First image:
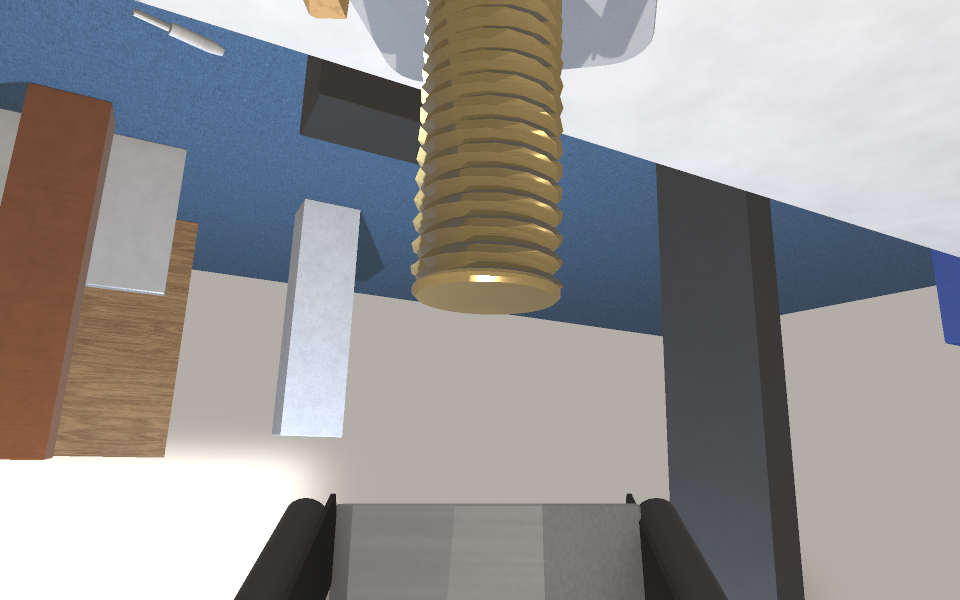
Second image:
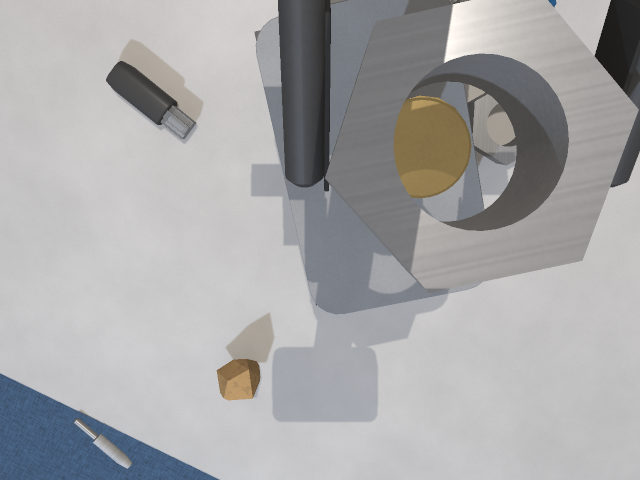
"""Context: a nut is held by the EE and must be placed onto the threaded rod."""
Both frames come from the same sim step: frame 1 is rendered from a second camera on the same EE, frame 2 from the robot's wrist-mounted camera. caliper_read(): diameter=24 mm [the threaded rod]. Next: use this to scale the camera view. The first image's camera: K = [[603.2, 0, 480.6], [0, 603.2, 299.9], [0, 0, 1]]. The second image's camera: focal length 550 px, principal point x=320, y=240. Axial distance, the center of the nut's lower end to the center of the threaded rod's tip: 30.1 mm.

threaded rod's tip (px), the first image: x=485, y=299
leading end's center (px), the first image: x=480, y=503
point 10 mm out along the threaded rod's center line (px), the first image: x=484, y=364
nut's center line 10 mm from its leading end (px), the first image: x=480, y=580
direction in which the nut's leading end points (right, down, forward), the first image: [0.00, -0.95, 0.32]
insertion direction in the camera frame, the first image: [0.03, -0.97, 0.23]
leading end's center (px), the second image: x=447, y=152
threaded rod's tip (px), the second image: x=421, y=148
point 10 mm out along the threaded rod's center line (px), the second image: x=428, y=149
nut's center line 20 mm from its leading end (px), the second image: x=480, y=143
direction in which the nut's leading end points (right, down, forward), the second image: [0.00, -0.10, 1.00]
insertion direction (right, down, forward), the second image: [0.03, -0.19, 0.98]
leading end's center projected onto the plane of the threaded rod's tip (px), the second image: x=421, y=148
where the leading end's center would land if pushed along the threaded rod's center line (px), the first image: x=485, y=299
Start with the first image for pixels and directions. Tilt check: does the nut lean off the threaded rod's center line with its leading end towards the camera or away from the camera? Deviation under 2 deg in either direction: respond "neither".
away
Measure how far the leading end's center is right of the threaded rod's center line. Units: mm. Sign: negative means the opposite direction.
0
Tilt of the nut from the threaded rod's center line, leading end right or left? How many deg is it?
left, 2 deg
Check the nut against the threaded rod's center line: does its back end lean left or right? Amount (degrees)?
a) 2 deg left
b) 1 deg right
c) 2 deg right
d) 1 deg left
c
